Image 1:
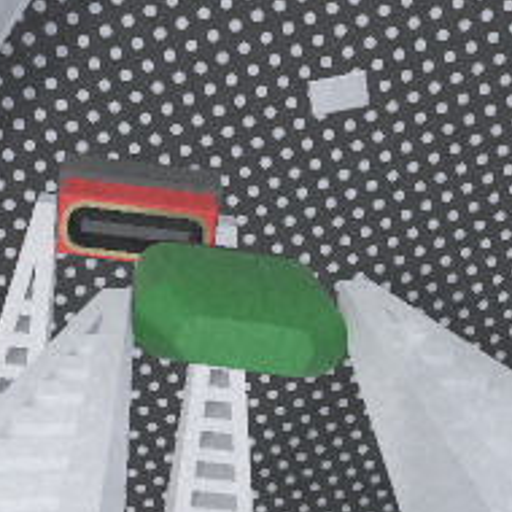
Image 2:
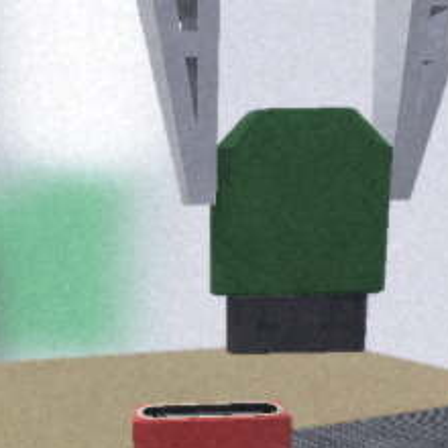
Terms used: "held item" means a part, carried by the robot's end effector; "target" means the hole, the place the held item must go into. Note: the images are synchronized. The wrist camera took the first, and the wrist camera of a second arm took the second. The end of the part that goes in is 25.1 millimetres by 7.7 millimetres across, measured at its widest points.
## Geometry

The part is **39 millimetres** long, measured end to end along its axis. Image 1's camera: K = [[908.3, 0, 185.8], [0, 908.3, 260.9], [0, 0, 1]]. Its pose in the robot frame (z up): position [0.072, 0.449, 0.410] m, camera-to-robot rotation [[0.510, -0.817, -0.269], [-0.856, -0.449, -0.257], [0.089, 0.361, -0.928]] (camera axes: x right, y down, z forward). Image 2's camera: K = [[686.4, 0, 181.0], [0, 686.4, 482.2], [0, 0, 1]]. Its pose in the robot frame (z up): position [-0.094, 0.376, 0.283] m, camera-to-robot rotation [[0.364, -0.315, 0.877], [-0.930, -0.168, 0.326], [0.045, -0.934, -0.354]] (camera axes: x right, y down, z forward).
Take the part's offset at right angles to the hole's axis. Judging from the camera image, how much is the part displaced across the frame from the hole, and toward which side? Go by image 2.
16 mm toward the right
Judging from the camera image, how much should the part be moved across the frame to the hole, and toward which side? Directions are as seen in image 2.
16 mm toward the left
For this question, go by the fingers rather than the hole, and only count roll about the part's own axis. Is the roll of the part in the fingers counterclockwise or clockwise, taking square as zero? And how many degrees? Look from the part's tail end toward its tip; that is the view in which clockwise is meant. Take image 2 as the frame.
clockwise, 11 degrees
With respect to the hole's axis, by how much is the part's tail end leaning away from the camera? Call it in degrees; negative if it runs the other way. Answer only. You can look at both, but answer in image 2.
6
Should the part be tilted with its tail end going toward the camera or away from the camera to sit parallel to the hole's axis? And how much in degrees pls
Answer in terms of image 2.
toward, 6 degrees
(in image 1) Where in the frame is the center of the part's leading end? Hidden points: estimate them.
(221, 266)
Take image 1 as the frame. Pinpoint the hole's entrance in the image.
(135, 233)
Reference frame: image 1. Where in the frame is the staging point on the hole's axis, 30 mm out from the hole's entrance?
(129, 297)
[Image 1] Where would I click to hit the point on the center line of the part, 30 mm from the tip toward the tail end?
(238, 323)
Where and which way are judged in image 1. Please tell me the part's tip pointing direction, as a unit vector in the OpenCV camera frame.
[-0.04, -0.27, 0.96]
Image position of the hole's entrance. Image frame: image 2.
(210, 410)
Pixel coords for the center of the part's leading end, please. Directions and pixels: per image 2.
(294, 351)
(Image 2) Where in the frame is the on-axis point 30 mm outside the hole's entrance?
(208, 241)
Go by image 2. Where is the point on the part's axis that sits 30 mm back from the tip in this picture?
(299, 173)
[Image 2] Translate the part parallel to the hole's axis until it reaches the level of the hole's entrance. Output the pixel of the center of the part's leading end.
(292, 408)
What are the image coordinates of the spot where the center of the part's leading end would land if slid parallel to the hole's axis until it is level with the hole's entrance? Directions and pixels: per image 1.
(218, 245)
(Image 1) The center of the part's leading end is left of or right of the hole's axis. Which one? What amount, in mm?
right, 15 mm
